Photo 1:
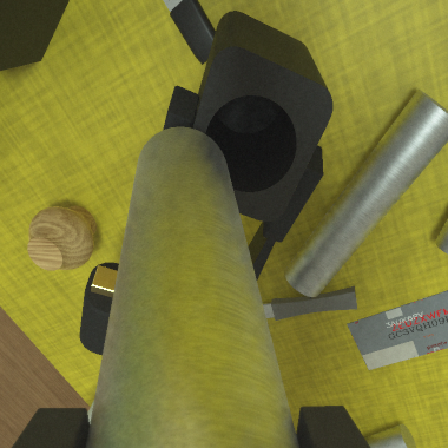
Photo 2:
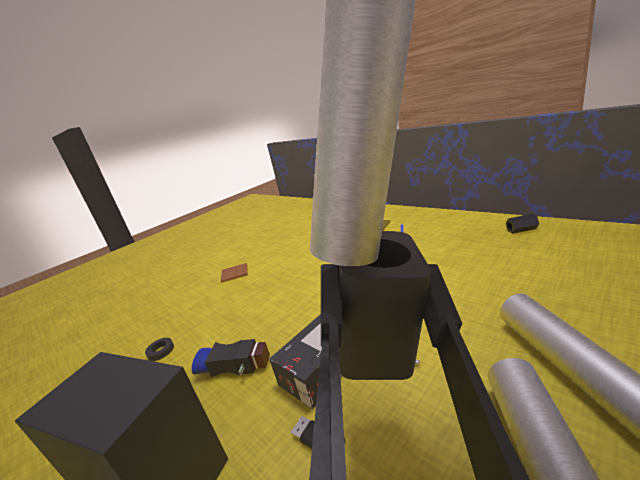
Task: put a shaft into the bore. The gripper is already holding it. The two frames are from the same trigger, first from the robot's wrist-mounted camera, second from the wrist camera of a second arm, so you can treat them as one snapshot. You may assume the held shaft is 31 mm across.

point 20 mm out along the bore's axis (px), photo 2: [382, 214]
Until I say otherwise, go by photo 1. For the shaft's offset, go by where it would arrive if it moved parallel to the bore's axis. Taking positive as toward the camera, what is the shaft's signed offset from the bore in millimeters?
-9.1 mm
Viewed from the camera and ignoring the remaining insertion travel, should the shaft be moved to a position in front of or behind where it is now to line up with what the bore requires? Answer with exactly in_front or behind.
in_front
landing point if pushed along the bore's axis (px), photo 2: [343, 266]
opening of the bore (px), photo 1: [250, 147]
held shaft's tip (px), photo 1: [183, 176]
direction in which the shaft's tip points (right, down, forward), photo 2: [-0.07, 0.94, 0.34]
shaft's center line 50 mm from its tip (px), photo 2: [356, 136]
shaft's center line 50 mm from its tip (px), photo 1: [186, 246]
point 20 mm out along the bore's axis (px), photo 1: [252, 171]
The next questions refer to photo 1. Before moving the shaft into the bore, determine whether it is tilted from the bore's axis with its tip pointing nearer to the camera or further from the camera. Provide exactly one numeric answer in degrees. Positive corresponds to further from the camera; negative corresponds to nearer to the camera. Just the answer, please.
+4
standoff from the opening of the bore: 7.9 mm
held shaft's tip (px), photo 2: [343, 251]
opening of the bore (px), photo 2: [379, 251]
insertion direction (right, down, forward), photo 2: [0.00, 0.90, 0.43]
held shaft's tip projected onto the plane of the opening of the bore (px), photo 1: [185, 167]
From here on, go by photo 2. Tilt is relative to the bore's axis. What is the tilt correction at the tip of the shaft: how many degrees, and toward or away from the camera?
6° away from the camera
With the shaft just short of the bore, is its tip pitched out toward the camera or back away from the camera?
Out toward the camera
